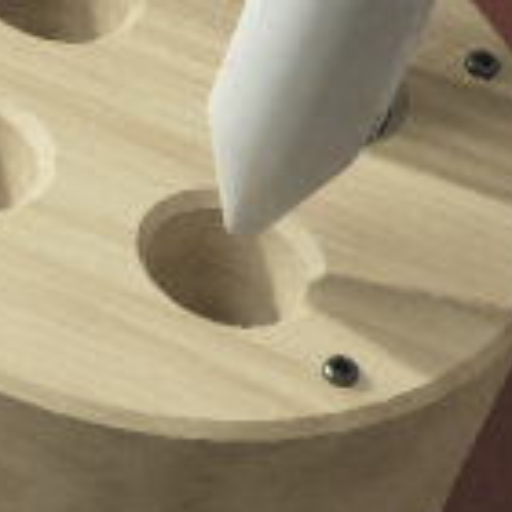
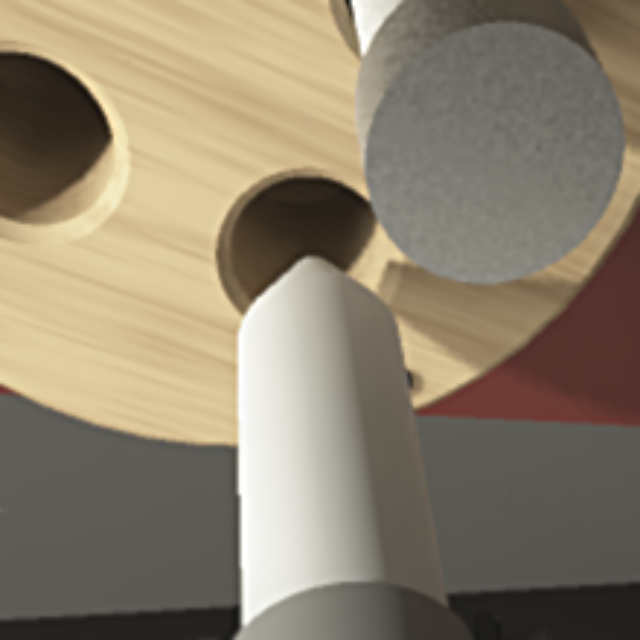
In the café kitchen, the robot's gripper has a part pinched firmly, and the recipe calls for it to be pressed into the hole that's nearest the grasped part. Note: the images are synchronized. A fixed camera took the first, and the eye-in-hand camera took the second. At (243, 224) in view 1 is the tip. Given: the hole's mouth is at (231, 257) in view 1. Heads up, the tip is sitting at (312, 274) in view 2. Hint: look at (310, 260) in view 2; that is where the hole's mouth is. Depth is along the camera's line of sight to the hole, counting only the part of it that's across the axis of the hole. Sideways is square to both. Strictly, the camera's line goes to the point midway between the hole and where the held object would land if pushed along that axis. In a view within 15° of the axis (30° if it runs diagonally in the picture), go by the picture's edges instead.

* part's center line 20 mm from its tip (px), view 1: (288, 115)
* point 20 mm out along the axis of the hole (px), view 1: (276, 149)
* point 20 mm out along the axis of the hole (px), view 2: (318, 337)
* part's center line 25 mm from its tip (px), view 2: (323, 377)
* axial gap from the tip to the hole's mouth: 5 mm
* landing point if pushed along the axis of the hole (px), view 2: (310, 254)
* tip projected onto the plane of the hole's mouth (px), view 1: (231, 253)
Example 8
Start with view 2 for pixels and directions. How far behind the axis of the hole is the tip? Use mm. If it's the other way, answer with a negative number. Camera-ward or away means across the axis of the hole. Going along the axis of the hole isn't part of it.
-1
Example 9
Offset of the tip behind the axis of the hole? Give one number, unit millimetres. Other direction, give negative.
-1
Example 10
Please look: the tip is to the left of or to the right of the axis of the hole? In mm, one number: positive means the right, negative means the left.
0
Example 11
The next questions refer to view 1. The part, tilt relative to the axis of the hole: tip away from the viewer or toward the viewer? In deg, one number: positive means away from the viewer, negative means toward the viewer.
0
